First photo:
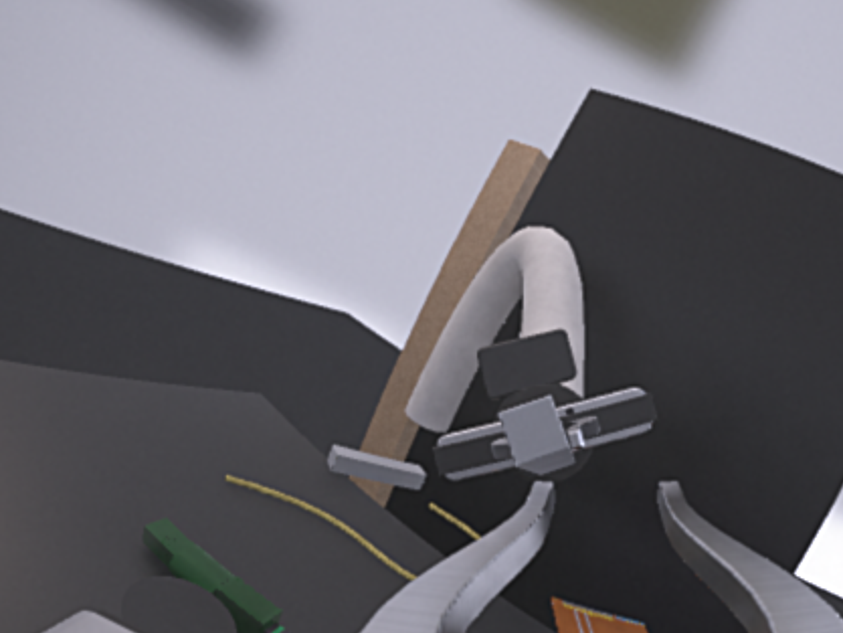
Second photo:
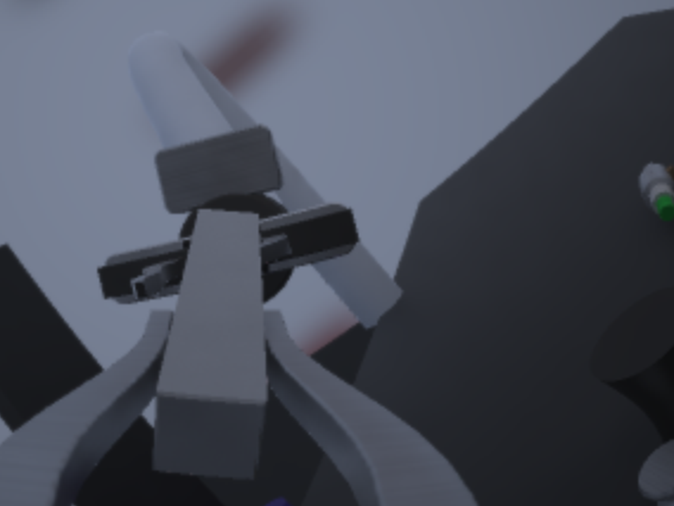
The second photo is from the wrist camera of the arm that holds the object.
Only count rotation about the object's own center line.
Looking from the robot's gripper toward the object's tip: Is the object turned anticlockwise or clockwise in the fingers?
Clockwise
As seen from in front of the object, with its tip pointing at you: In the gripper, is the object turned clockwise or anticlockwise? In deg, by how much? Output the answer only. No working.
Anticlockwise, 4°
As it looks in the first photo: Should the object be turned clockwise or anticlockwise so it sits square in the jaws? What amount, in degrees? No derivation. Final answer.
Clockwise, 4°
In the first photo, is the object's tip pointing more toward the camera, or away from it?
Toward
